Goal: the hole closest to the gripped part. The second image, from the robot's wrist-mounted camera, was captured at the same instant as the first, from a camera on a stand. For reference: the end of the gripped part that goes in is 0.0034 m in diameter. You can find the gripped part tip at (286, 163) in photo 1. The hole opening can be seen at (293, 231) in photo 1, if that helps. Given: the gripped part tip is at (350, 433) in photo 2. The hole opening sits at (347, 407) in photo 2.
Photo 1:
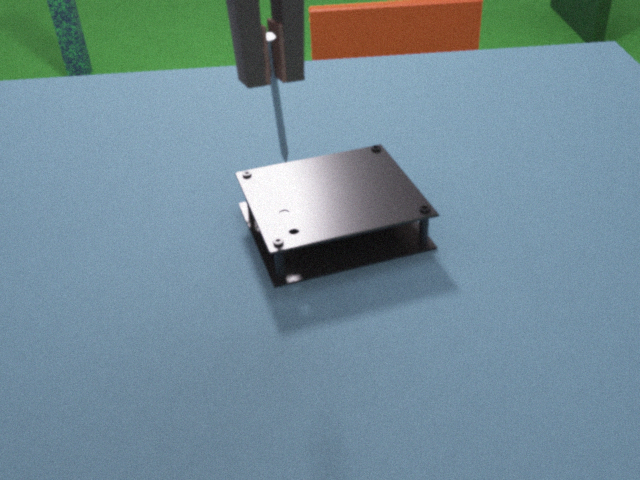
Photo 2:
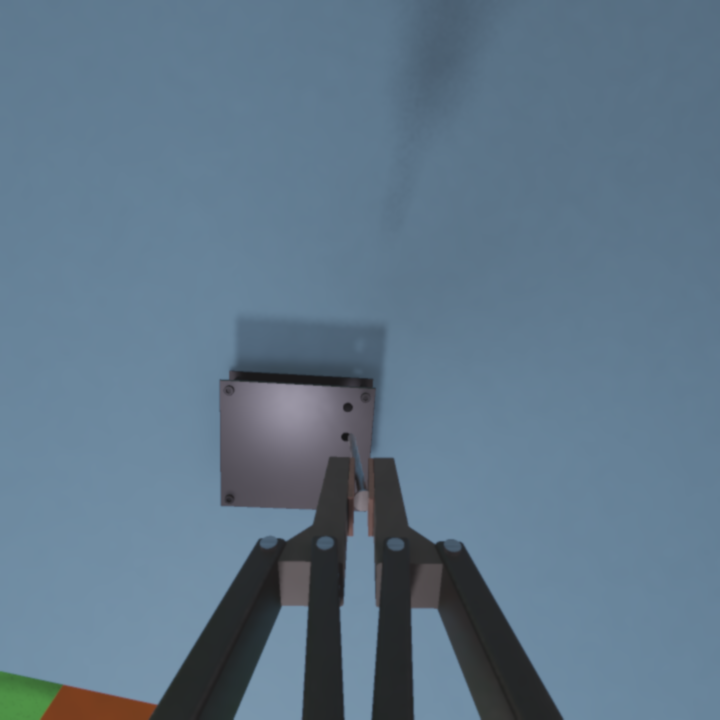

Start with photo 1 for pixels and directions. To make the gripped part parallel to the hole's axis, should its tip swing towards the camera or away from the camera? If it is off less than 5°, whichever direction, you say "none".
none

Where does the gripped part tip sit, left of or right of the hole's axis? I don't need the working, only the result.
Left
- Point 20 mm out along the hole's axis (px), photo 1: (290, 196)
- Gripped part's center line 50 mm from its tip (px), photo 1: (270, 58)
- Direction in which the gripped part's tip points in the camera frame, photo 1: [0.10, 0.79, 0.61]
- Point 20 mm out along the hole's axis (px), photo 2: (348, 419)
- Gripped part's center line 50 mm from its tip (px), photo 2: (361, 487)
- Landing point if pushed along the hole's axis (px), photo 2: (349, 407)
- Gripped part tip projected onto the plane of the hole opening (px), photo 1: (292, 231)
